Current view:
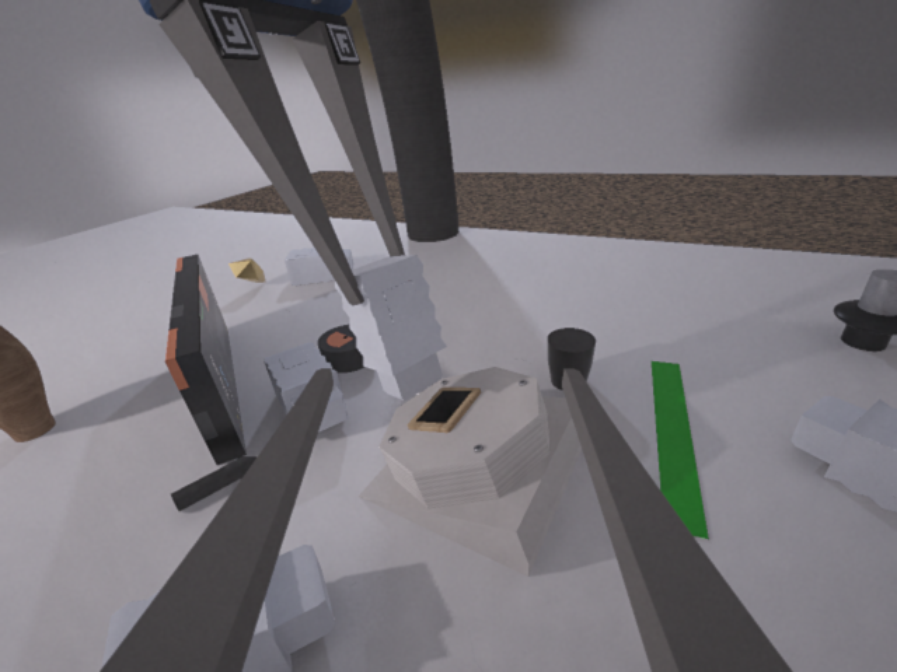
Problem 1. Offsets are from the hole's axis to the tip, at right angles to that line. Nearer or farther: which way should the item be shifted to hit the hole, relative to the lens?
Nearer
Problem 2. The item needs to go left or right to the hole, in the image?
Right
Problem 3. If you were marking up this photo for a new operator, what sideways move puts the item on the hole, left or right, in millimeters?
Right, 10.8 mm
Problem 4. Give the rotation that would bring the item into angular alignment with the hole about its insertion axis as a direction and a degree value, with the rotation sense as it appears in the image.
anticlockwise 19 deg
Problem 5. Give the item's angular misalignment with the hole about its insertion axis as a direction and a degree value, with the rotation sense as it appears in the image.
clockwise 19 deg
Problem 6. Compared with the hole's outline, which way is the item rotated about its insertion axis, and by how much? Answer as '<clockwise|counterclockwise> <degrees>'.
clockwise 19
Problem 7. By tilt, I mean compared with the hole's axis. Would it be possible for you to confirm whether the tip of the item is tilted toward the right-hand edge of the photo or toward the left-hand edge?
It is tilted toward the left-hand edge.
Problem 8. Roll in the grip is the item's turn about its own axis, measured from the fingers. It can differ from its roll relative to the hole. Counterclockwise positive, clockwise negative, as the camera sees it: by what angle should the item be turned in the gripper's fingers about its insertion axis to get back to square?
25°
